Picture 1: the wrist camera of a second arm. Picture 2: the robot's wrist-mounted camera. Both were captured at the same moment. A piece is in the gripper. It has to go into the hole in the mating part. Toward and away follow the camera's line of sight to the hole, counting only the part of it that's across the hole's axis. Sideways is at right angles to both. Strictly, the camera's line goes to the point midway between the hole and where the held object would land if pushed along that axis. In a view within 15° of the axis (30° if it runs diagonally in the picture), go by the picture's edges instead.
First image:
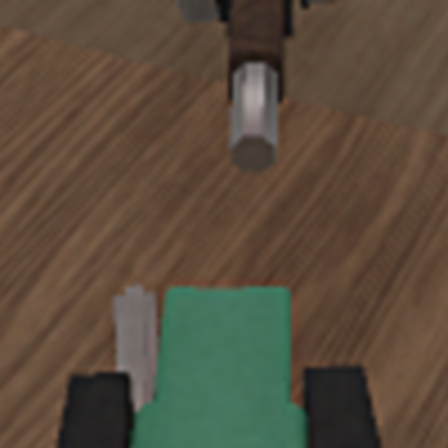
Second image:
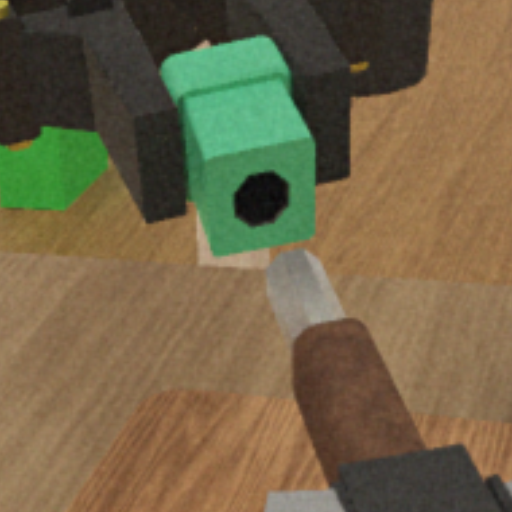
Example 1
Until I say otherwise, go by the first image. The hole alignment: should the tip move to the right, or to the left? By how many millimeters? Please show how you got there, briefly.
Tip at [253, 154], hole at [229, 334]
Gap along the axis ≈ 27.5 mm
Pushed straight in, it lands at [247, 299]
Its miss has a component of 16.1 px to the right
Scale that way ≈ 9.3 px/mm
Offset = 16.1 / 9.3 = 1.7 mm
Answer: Left, 1.7 mm
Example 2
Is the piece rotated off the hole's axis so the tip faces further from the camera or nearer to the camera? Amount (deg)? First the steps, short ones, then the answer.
Tip at [253, 154]
30 mm back along its center line: [257, 34]
If it were straight, that would be at [257, 34]
The difference has a component of 0.0 px further from the camera
At about 6.13 px/mm, that's 0.0 / 6.13 = 0.0 mm
Its rear end leans asin(0.0 / 30) = 0° that way
Answer: 0°
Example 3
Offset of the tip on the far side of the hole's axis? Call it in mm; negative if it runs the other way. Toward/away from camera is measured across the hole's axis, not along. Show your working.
The first image: tip at [253, 154], hole at [229, 334]
The second image: tip at [291, 274], hole at [261, 199]
Let g be the gap along the axis, d the offset away from the first image's camera, and s the offset to the right in the first image
s ≈ 1.7 mm
In the first image it looks 22.3 mm out along the axis: 0.67 g - 0.74 d + 0.01 s = 22.3
In the second image it looks 8.3 mm out along the axis: 0.48 g + 0.85 d - 0.24 s = 8.3
Solving: g = 27.5 mm, d = -5.3 mm
Answer: -5.3
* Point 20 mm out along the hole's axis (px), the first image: [235, 225]
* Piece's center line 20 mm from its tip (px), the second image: [336, 378]
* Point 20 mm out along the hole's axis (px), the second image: [296, 278]
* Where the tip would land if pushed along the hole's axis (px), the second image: [243, 163]
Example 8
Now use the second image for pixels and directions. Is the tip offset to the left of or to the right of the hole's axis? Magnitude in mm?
Left, 0.3 mm
